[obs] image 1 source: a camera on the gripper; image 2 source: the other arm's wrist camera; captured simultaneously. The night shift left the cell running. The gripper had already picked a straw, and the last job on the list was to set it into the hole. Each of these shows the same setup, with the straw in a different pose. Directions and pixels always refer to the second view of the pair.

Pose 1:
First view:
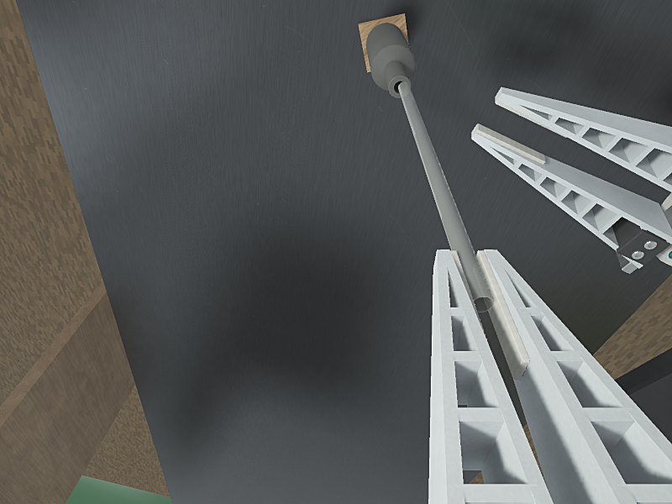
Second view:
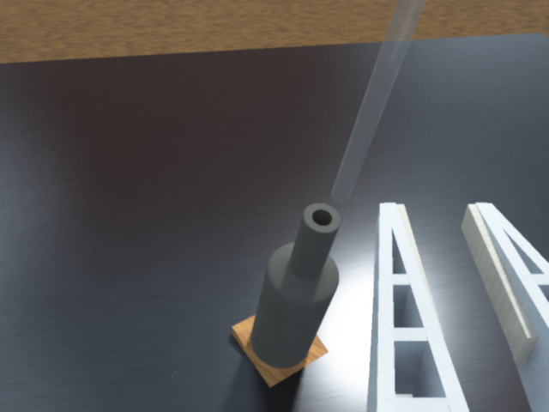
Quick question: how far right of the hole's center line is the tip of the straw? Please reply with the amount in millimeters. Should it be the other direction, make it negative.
3.3
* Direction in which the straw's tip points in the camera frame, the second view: [-0.14, 0.62, 0.77]

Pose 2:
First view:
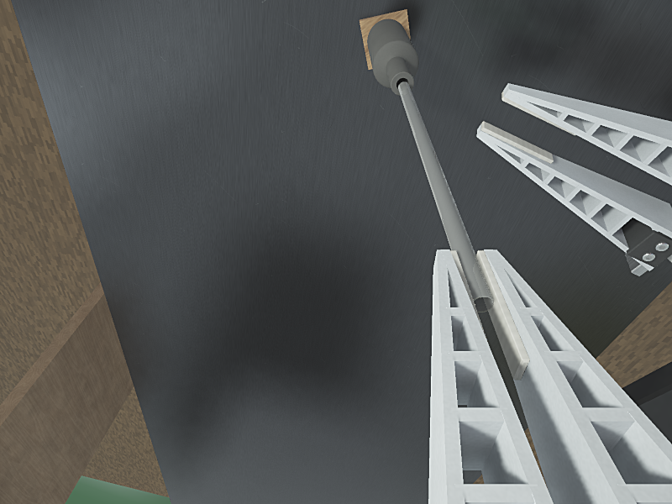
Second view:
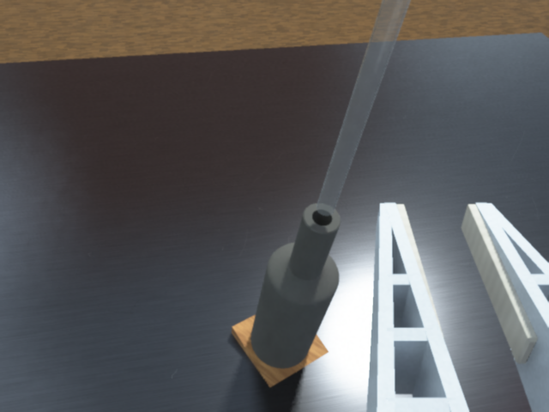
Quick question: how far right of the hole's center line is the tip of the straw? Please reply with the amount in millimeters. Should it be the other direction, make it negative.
0.0
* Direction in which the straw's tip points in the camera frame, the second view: [-0.14, 0.62, 0.77]

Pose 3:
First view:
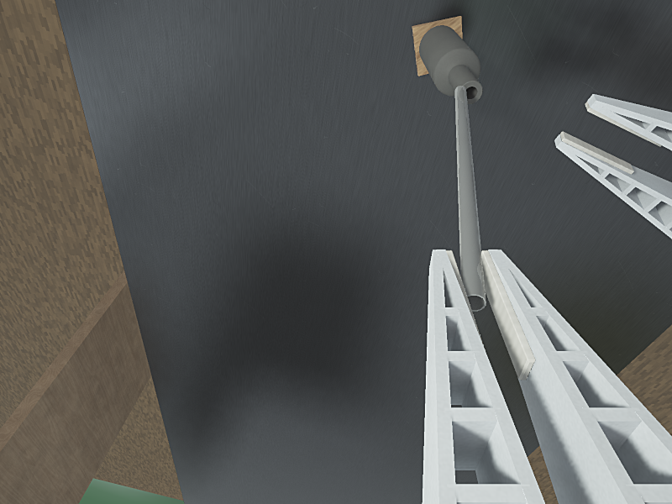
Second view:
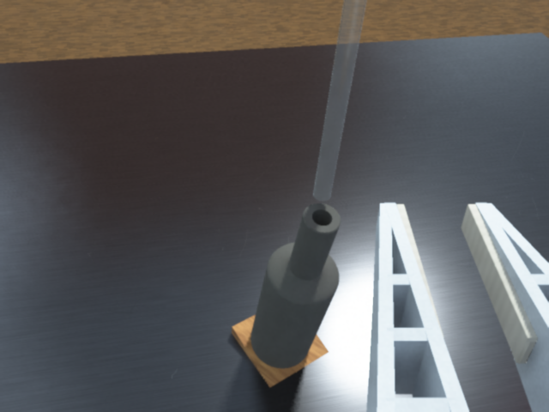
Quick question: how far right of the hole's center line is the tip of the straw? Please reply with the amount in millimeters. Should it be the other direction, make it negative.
-2.5
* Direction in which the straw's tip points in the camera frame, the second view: [-0.08, 0.76, 0.65]

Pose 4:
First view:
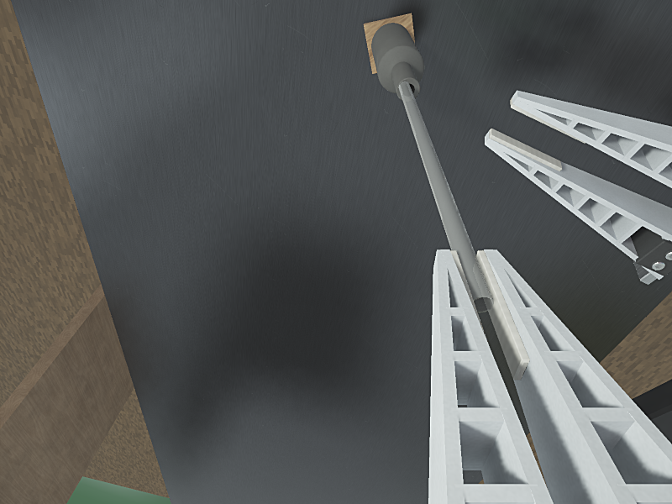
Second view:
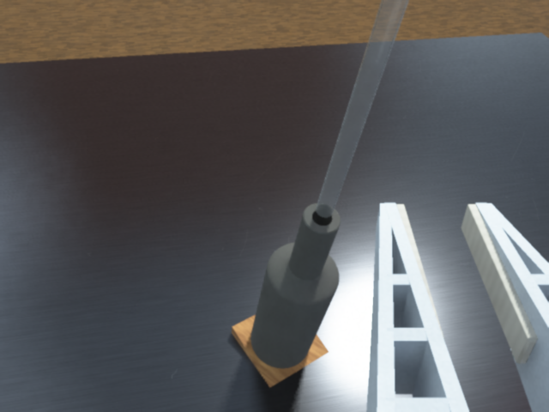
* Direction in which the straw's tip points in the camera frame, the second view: [-0.13, 0.62, 0.77]

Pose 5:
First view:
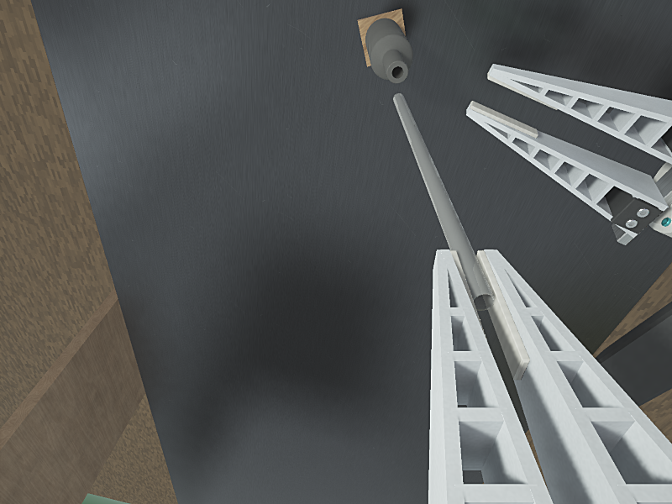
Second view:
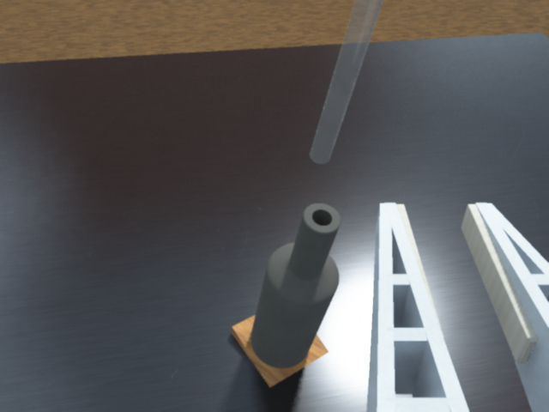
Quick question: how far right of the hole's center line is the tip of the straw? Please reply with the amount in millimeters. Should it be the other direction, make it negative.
-6.7
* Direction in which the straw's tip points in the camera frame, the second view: [-0.15, 0.61, 0.78]

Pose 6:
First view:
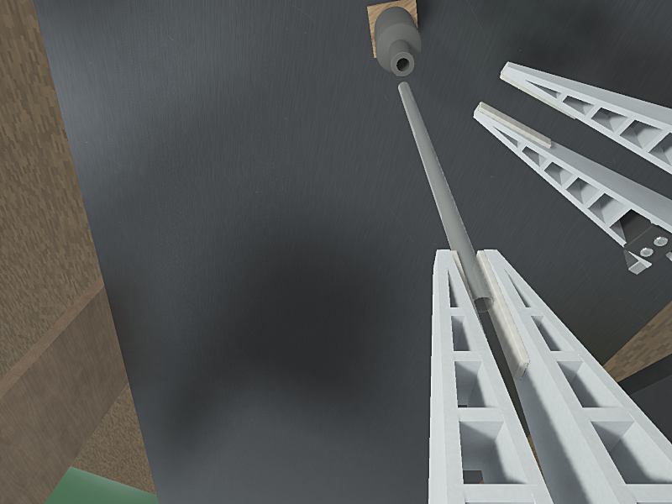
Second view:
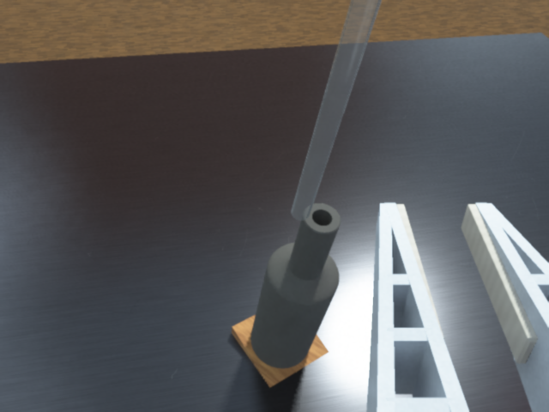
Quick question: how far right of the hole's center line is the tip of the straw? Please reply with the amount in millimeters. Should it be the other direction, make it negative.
-7.5
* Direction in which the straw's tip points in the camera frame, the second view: [-0.13, 0.57, 0.81]
